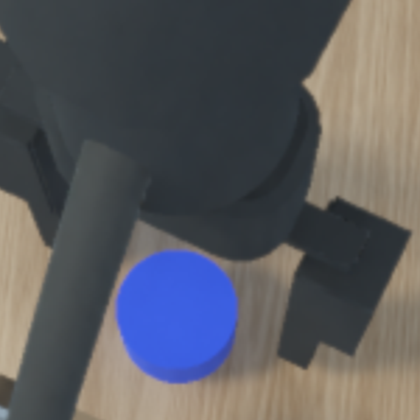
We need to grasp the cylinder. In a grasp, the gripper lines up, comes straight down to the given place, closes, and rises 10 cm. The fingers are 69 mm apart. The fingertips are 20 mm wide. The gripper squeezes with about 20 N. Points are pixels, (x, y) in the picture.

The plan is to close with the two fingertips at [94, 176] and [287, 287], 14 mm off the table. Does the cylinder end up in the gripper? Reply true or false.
false
